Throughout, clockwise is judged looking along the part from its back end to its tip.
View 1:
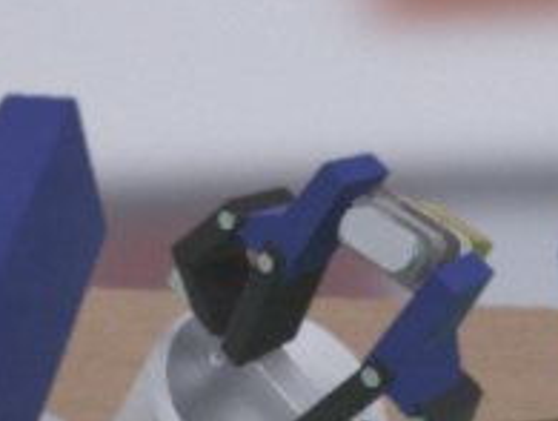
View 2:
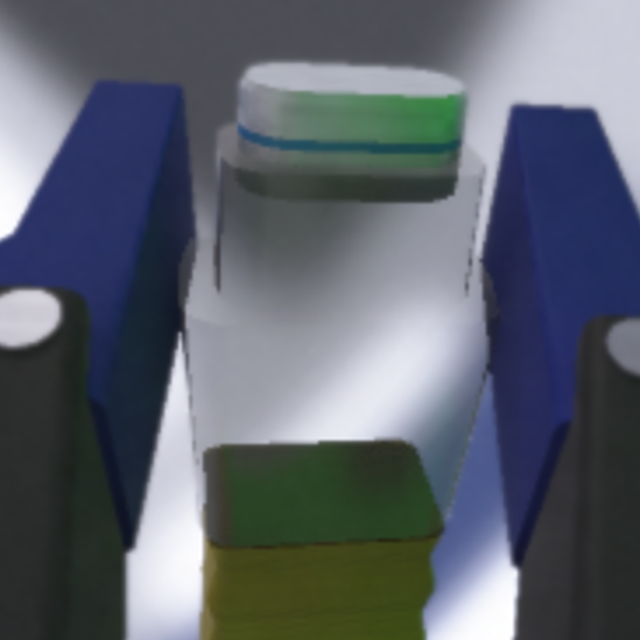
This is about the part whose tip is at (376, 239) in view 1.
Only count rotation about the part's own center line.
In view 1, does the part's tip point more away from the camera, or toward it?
Toward
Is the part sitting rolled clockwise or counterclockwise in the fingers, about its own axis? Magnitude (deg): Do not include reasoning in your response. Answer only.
10° clockwise
